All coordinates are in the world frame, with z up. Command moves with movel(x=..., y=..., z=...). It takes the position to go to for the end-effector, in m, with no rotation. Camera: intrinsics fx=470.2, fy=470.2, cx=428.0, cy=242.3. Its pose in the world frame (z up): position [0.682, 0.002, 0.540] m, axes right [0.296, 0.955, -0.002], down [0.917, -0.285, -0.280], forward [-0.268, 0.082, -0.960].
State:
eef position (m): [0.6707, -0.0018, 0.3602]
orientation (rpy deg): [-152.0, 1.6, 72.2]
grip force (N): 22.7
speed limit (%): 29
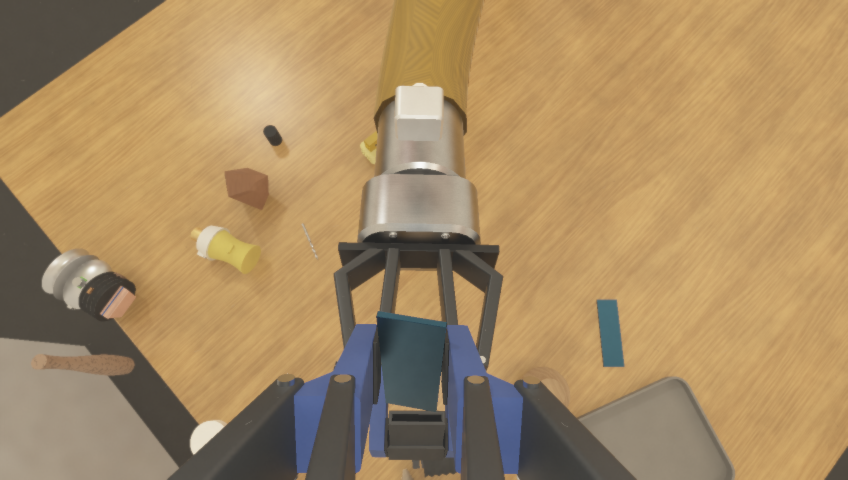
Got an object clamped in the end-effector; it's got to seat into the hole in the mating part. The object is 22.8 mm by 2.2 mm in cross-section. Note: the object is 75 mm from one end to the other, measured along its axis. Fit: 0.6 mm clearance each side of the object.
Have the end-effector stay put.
movel(x=0.6707, y=-0.0018, z=0.3602)

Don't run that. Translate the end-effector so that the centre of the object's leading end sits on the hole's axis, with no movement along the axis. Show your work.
Now at [0.6707, -0.0018, 0.3602]
Move by [-0.0015, 0.0033, -0.0012]
x: 0.6707 - 0.0015 = 0.6692
y: -0.0018 + 0.0033 = 0.0015
z: 0.3602 - 0.0012 = 0.3590
Answer: movel(x=0.6692, y=0.0015, z=0.3590)
